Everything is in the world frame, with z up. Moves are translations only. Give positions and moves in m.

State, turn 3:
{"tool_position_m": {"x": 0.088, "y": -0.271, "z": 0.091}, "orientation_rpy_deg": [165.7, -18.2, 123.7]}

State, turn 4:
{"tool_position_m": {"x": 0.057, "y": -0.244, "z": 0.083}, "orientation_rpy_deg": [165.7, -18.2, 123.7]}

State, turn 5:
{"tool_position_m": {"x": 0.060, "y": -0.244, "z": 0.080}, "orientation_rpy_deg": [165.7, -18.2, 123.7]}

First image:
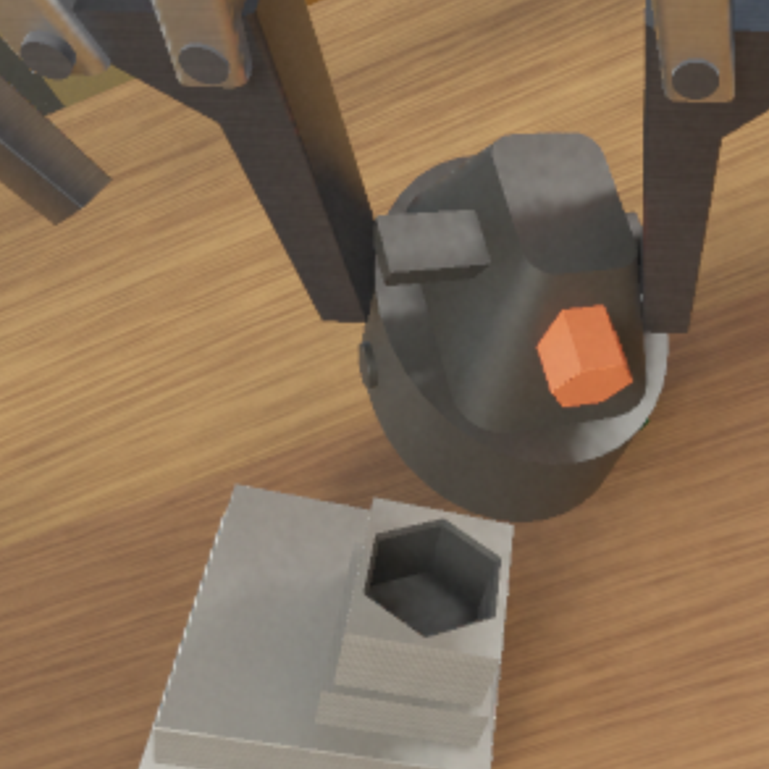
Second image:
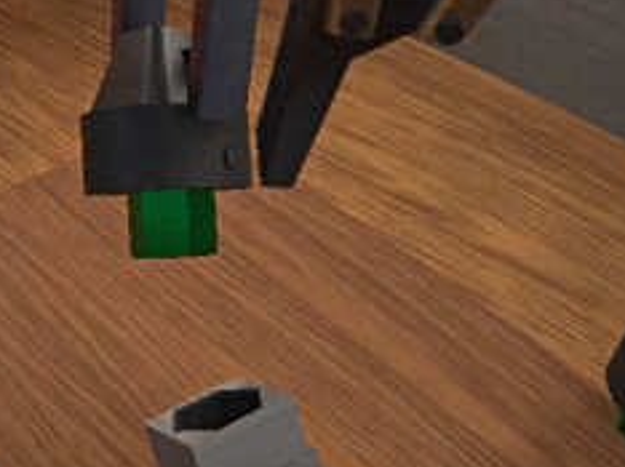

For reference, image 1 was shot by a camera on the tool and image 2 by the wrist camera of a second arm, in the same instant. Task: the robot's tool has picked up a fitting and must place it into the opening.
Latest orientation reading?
[165.7, -18.2, 123.7]
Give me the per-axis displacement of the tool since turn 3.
{"x": -0.028, "y": 0.027, "z": -0.011}
